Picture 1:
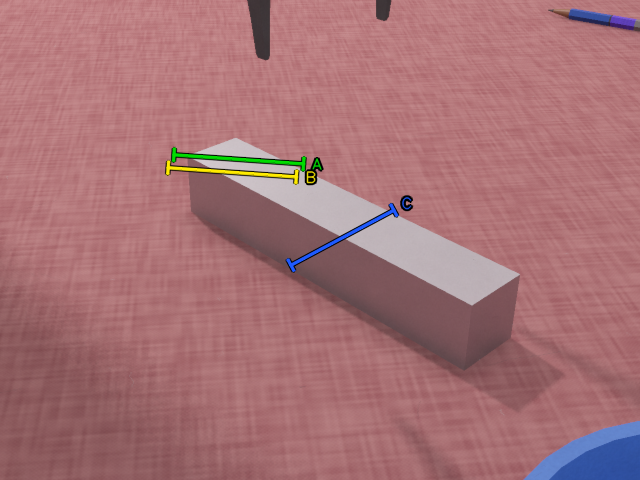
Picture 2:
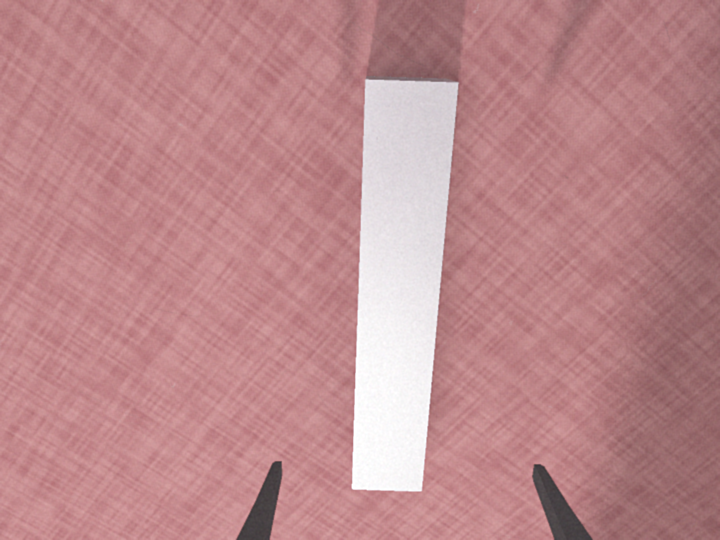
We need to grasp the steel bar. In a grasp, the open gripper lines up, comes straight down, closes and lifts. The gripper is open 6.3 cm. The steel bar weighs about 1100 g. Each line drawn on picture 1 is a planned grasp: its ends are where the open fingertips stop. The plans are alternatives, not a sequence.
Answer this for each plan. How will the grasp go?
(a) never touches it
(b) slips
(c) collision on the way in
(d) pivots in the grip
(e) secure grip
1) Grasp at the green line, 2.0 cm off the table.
b
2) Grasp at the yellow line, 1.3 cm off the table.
b
